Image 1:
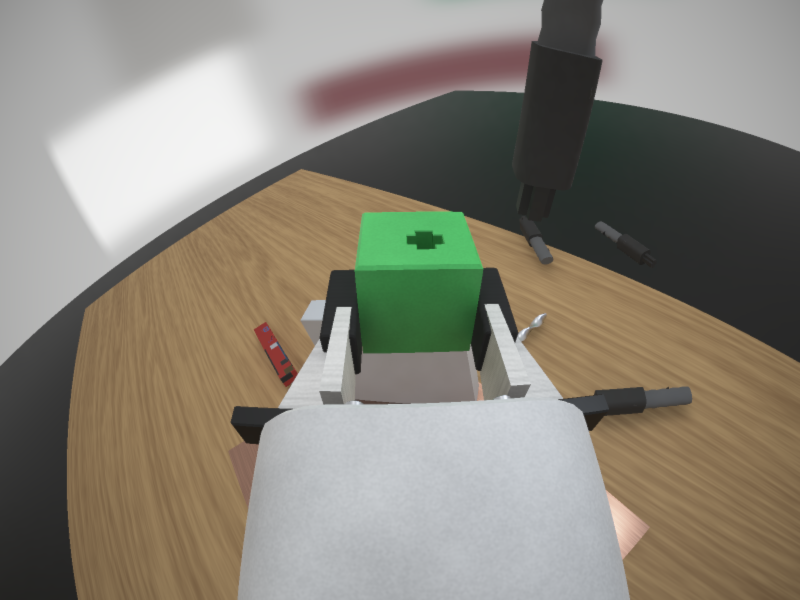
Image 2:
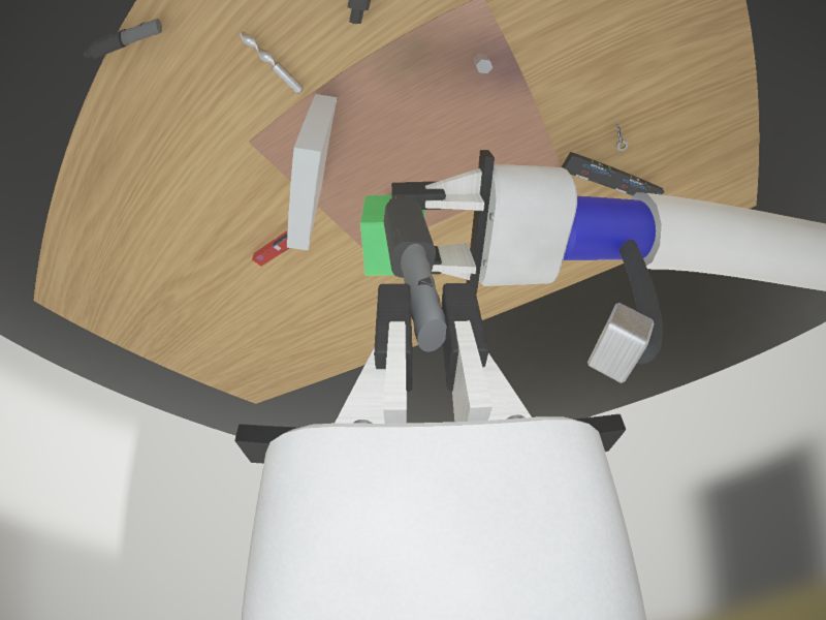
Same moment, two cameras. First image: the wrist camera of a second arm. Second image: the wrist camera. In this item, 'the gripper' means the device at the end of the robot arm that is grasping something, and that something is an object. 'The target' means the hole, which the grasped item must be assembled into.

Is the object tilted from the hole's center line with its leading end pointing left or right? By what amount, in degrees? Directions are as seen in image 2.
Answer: left, 7°
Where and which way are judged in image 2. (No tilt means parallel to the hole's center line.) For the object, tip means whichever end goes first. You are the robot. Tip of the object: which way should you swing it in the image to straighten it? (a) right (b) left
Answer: a
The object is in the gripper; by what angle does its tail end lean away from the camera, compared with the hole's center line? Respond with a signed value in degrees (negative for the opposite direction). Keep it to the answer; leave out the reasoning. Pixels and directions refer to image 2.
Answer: -1
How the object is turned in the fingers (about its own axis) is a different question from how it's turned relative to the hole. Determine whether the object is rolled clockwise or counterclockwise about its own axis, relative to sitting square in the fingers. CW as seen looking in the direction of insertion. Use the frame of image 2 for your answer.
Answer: clockwise
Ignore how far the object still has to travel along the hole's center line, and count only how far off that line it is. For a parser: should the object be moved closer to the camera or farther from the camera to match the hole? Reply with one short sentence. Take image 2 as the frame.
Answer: It should be moved farther from the camera.
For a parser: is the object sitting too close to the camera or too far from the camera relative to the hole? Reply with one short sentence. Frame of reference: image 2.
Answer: It is too close to the camera.
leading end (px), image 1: (531, 212)
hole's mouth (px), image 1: (425, 239)
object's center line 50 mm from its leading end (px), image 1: (565, 56)
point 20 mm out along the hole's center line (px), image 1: (427, 180)
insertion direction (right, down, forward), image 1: [0.00, 0.77, 0.64]
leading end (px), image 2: (398, 203)
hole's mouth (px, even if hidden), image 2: (398, 246)
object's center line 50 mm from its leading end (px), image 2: (412, 257)
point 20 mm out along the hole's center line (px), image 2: (398, 267)
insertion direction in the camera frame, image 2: [-0.02, -0.68, 0.74]
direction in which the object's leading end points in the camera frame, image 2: [-0.14, -0.66, 0.74]
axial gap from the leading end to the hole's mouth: 10.5 mm
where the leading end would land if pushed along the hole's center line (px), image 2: (398, 194)
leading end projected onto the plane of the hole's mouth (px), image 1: (526, 241)
